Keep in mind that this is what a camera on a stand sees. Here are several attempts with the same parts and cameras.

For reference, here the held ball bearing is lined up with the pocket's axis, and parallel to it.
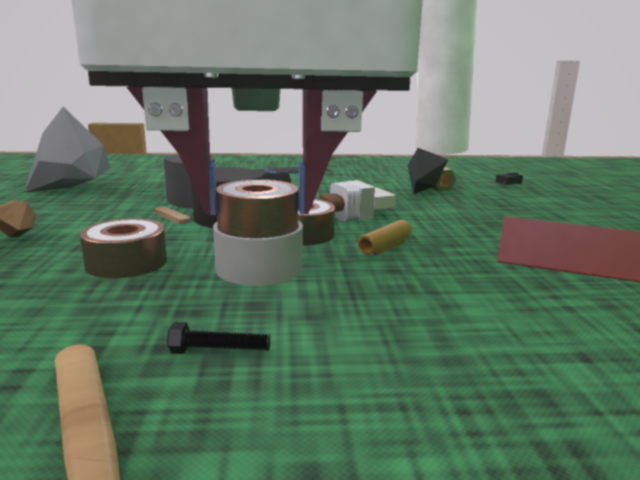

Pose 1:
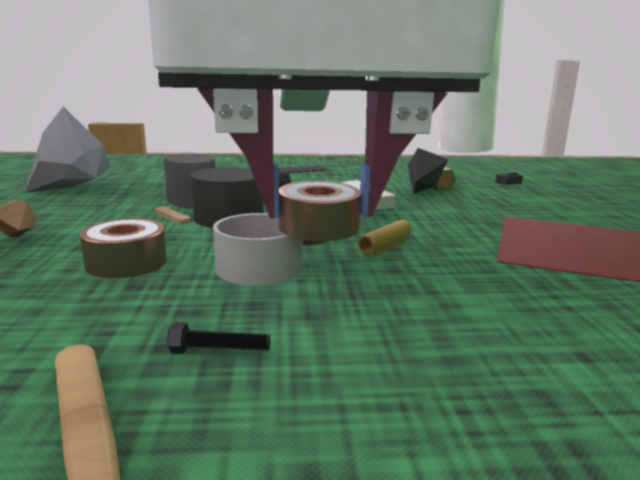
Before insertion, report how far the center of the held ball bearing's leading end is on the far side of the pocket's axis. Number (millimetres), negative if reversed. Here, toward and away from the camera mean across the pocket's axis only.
-4.7
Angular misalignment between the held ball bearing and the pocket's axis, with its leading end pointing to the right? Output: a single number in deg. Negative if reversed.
0
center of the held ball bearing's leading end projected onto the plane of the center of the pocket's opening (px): (319, 228)
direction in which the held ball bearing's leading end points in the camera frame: [-0.02, 0.94, 0.35]

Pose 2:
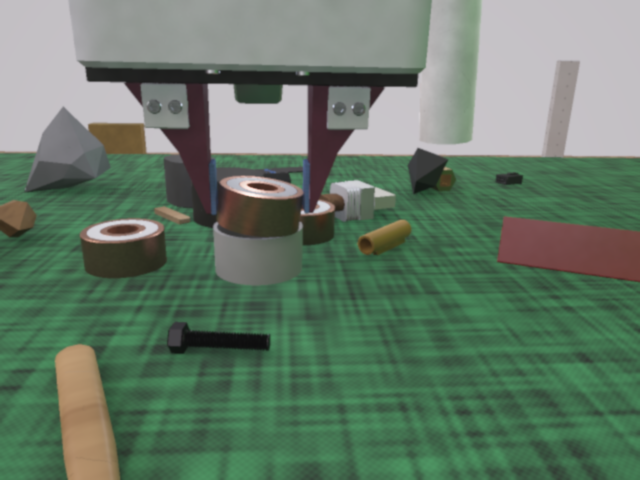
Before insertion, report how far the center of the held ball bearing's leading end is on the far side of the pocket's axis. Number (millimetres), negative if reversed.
-4.9
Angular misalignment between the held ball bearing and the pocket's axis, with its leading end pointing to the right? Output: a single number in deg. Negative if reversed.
-7
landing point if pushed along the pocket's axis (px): (258, 228)
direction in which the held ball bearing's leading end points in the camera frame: [-0.15, 0.94, 0.32]

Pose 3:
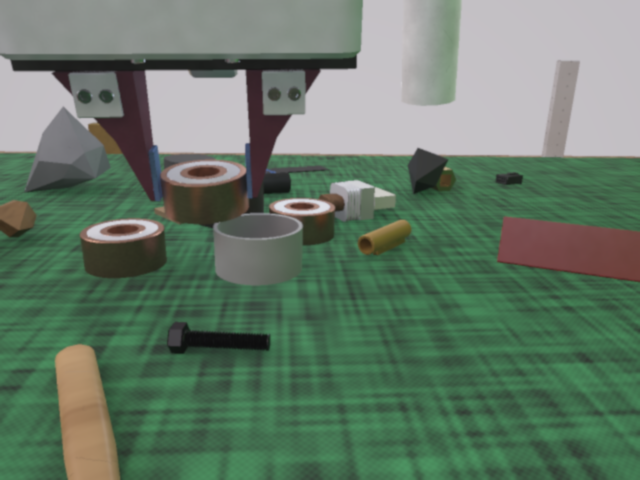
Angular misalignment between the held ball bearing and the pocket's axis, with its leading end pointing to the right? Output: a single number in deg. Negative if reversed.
2
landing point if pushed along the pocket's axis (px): (208, 226)
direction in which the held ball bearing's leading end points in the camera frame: [-0.01, 0.90, 0.43]

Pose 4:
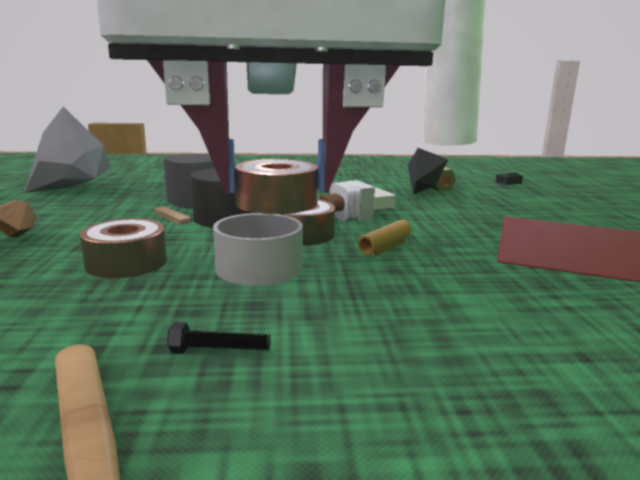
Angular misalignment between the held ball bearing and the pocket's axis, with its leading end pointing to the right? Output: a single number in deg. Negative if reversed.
0
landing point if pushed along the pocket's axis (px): (277, 225)
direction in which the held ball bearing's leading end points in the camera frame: [-0.02, 0.95, 0.32]

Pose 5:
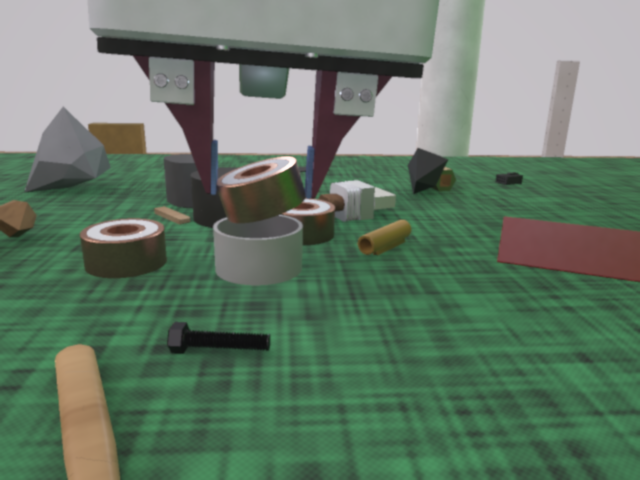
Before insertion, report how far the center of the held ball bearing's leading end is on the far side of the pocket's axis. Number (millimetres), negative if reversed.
-1.5
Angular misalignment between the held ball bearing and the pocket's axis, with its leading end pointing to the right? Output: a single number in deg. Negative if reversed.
16
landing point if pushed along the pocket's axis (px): (267, 226)
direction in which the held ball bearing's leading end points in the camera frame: [0.25, 0.89, 0.37]

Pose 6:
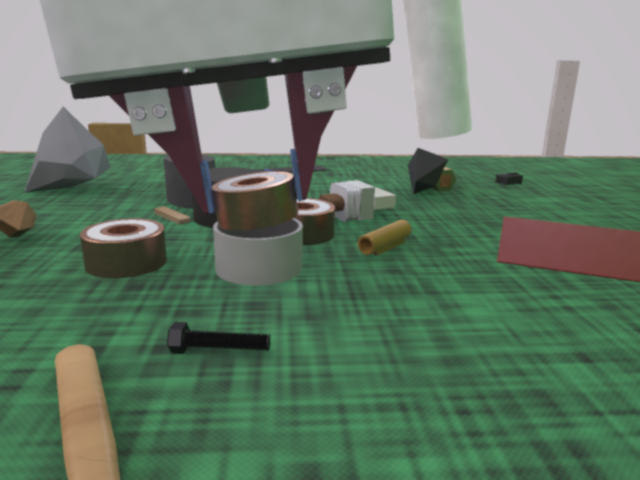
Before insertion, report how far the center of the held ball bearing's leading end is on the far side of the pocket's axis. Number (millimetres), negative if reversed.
-0.1
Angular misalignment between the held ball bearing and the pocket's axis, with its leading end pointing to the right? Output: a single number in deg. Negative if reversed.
8
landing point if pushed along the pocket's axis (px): (258, 225)
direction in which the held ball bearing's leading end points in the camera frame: [0.12, 0.94, 0.32]

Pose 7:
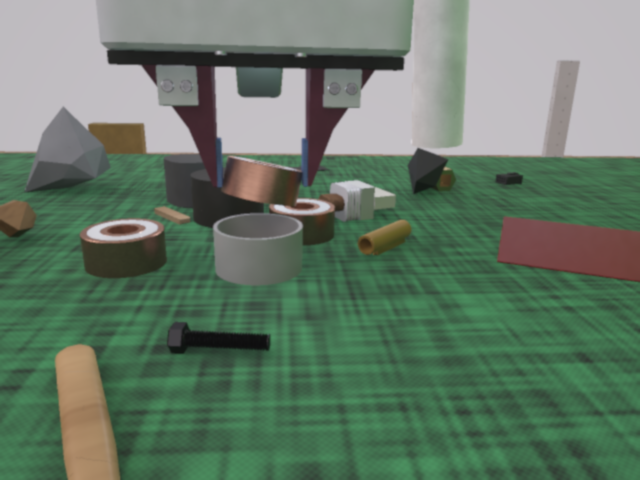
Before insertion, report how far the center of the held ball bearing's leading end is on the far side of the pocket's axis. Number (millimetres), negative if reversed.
19.2
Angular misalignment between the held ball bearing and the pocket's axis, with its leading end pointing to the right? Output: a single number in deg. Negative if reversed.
-12
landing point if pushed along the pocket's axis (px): (259, 214)
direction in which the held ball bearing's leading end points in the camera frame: [-0.21, 0.97, 0.16]
